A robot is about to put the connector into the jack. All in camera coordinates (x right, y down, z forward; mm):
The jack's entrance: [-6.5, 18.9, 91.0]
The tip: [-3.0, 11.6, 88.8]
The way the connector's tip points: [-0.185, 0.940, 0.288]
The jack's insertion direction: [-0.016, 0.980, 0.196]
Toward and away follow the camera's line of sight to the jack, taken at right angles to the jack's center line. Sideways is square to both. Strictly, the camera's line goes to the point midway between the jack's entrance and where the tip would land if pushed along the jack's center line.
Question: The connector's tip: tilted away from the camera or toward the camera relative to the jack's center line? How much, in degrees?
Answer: away, 6.2°

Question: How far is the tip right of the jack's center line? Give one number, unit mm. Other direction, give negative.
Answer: 3

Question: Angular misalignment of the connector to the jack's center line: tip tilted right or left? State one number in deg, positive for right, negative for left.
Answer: -9.4

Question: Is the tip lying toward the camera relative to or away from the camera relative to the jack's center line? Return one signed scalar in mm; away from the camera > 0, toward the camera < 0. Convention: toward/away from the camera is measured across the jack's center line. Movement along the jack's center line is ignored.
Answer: -1
